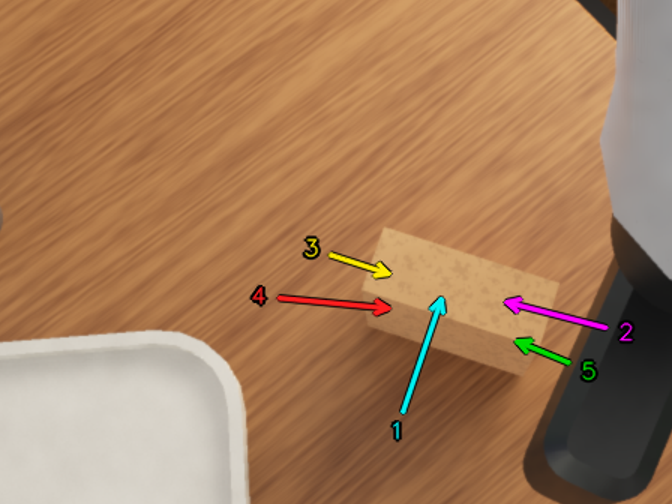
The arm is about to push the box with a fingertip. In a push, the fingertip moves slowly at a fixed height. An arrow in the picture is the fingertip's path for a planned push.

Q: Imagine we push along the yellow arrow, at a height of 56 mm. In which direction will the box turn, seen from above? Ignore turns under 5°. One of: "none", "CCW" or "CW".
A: none
